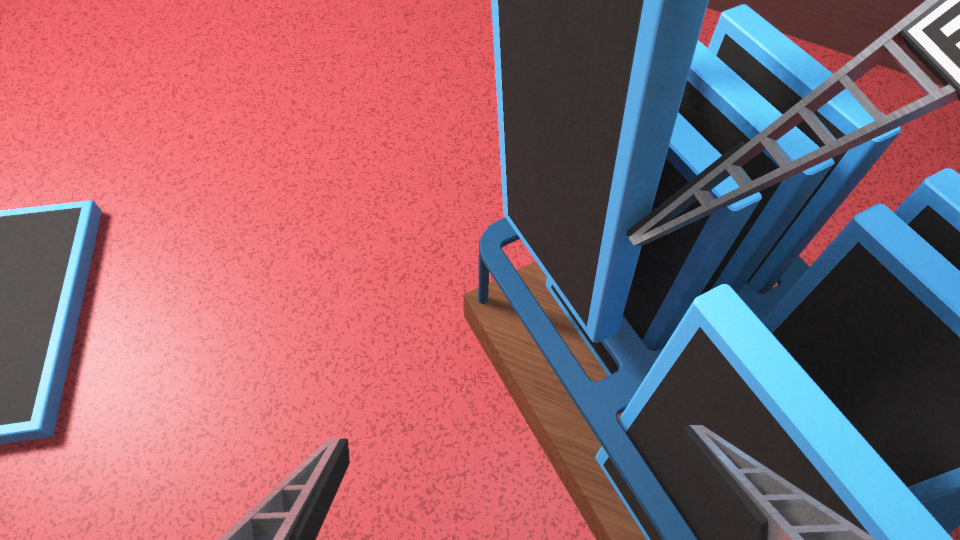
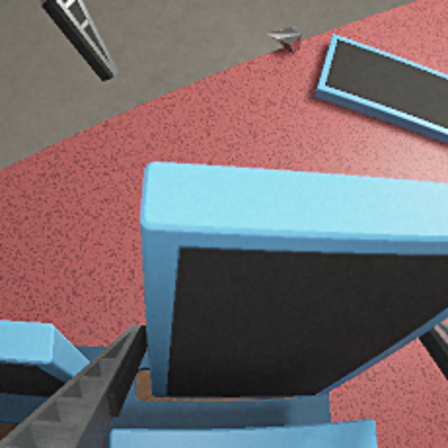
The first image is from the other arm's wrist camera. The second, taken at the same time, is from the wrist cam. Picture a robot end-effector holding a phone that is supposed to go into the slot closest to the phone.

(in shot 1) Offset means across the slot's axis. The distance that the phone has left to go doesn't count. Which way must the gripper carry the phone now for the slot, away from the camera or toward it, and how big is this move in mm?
Toward the camera, 6.1 mm.

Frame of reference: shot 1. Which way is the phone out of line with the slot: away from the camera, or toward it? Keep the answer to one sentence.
It is out of line away from the camera.

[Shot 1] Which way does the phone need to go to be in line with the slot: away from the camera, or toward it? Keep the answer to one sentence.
It needs to go toward the camera.

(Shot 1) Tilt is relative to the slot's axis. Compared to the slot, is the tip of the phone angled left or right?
Right.

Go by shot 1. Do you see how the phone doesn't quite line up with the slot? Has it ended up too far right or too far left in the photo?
It's ended up too far left.
